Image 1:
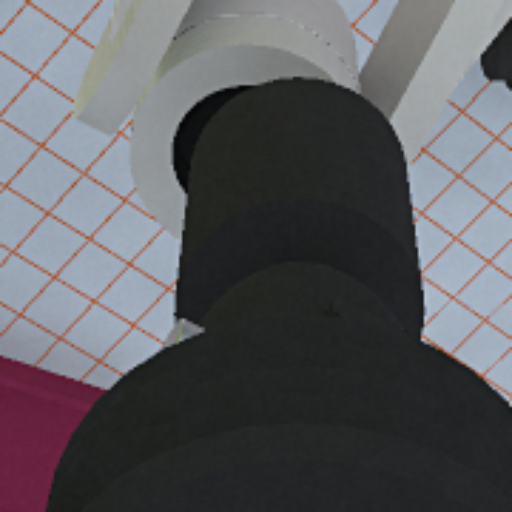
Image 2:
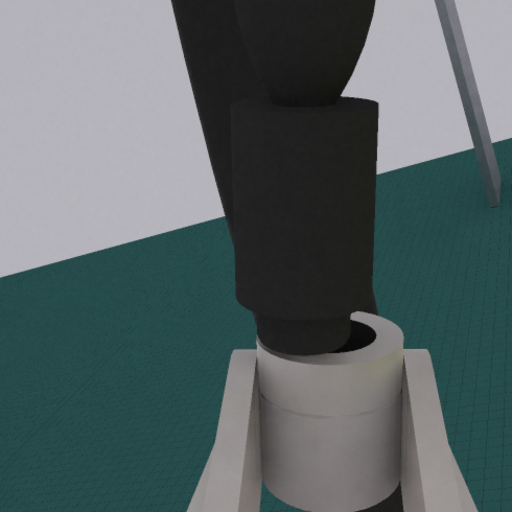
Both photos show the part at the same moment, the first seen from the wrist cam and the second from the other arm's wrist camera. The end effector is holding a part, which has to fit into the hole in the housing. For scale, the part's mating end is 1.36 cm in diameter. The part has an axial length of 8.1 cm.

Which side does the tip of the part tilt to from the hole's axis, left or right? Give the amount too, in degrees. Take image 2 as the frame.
1 deg left
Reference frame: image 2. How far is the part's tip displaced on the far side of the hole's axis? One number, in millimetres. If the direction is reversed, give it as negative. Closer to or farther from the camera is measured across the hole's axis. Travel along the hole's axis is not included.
-3
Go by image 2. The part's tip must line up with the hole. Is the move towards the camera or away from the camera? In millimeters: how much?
3 mm away
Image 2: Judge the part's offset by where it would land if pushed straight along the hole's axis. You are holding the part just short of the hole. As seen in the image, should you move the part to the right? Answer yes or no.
Yes
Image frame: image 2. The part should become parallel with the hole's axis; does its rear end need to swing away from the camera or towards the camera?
away
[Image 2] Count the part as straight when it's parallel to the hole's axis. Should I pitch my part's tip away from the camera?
No.
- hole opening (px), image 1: (246, 155)
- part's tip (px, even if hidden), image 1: (297, 152)
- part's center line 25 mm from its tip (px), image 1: (298, 266)
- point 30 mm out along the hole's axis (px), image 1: (240, 309)
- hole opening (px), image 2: (329, 334)
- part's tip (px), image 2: (303, 336)
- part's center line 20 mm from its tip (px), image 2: (304, 203)
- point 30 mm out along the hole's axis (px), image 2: (327, 133)
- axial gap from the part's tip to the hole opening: 1 mm
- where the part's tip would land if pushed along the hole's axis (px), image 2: (303, 342)
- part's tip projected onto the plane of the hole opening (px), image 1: (297, 147)
